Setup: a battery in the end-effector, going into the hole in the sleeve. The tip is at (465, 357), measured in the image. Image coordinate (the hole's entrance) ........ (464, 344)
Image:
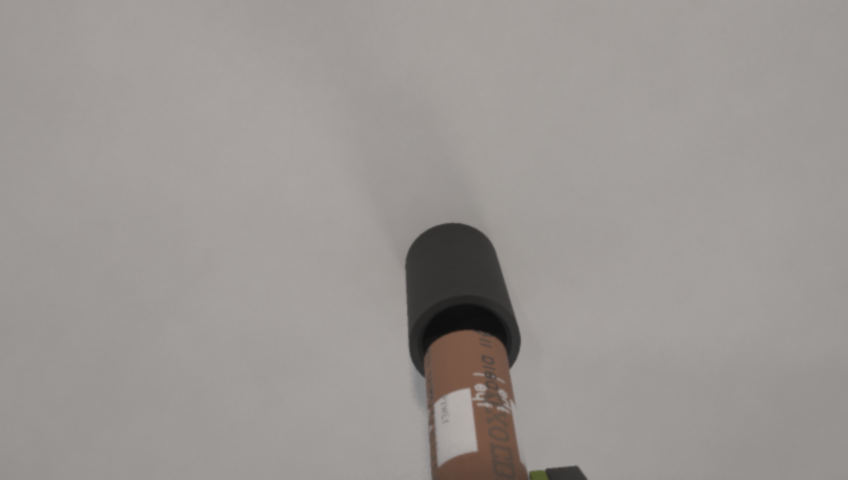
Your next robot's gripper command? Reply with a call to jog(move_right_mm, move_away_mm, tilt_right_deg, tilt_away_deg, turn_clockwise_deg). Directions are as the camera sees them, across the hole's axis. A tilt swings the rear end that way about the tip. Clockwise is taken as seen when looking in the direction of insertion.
jog(0.3, -0.3, 2, -14, 0)
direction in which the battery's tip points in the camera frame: [-0.05, -0.62, 0.78]
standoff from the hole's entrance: 4 mm
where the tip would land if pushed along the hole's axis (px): (463, 346)
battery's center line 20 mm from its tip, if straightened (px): (477, 432)
